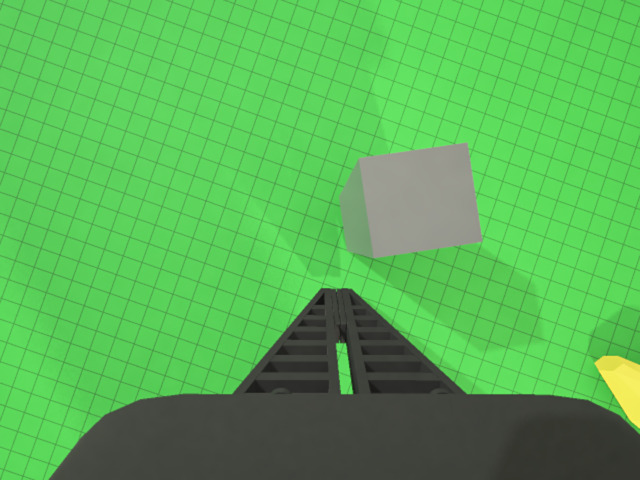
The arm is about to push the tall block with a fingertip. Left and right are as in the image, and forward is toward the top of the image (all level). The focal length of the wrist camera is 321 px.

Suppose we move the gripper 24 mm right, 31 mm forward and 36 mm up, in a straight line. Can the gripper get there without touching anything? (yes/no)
no
